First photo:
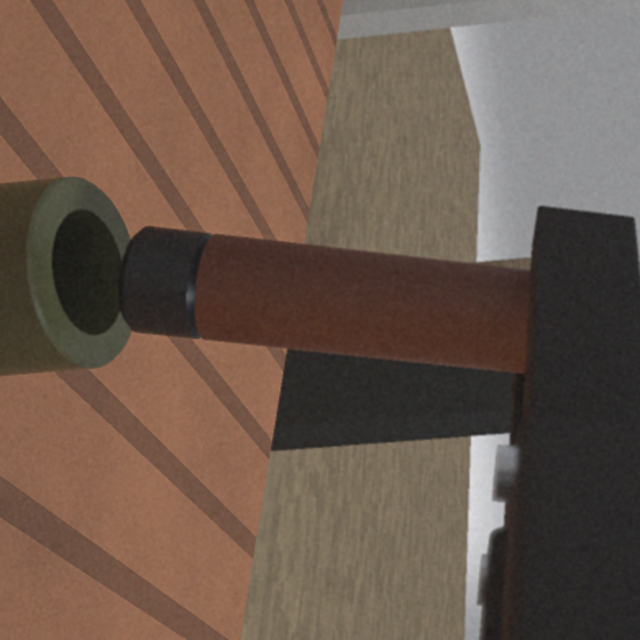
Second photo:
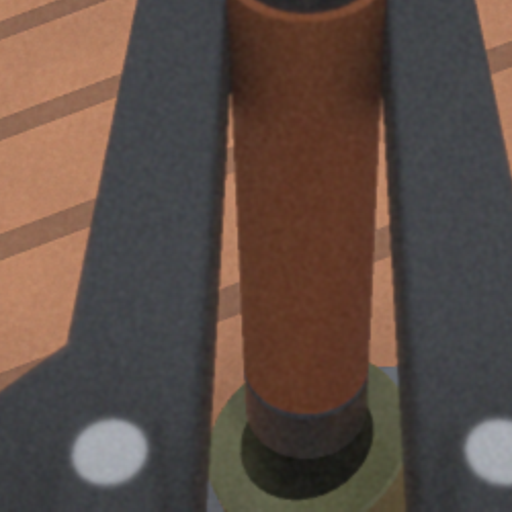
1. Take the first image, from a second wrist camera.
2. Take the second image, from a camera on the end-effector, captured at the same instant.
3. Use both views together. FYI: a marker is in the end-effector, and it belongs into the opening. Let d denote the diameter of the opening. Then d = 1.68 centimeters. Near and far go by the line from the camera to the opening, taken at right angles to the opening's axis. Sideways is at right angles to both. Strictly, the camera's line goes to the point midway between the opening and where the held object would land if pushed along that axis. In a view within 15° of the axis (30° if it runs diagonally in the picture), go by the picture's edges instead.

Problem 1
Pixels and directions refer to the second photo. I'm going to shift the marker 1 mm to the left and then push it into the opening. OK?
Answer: No. Swing the marker's rear end 14 deg to the left and 5 deg further from the camera, pivoting on its leading end. Then make that move, and slide it straight in.
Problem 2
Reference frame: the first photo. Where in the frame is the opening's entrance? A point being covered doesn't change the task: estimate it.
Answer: [90, 272]
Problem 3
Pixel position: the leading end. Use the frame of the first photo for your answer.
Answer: [136, 278]
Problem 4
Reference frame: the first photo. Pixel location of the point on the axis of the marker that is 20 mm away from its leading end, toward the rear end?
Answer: [288, 295]
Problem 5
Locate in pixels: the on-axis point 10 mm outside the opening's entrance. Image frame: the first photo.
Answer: [162, 266]
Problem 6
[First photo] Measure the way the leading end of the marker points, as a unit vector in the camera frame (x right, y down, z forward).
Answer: [-0.99, -0.11, -0.09]
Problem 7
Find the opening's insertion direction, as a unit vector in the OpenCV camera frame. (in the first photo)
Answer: [-0.99, 0.08, 0.07]
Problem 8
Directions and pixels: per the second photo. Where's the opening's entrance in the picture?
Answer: [306, 437]
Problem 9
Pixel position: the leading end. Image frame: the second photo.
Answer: [306, 410]
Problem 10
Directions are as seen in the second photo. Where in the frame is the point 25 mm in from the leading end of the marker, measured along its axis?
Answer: [306, 274]
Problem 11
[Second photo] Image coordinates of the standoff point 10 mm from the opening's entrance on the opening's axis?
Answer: [285, 390]
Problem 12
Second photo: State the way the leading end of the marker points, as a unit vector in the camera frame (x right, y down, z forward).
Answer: [0.00, 0.76, 0.65]
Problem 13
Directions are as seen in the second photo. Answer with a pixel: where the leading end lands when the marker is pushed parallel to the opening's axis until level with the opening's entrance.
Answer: [318, 437]
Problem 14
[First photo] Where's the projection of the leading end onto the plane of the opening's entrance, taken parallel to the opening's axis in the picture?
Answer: [94, 282]
